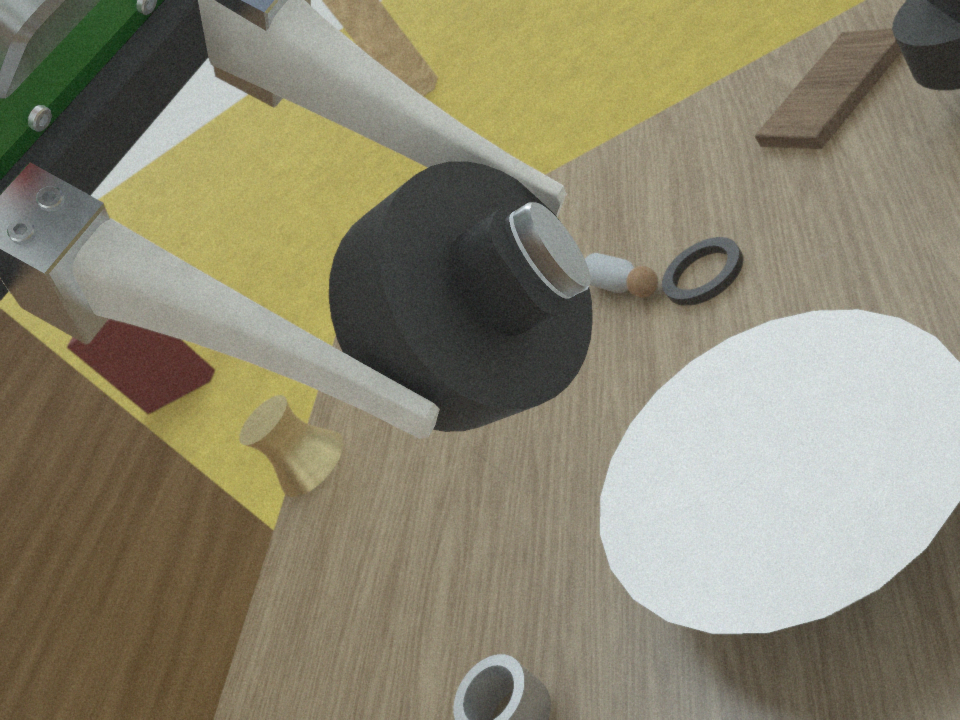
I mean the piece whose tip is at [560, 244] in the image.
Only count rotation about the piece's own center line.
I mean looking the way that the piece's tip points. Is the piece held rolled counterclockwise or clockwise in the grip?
counterclockwise
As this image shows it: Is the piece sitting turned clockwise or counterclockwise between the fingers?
clockwise
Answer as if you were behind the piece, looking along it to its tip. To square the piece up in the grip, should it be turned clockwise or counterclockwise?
clockwise
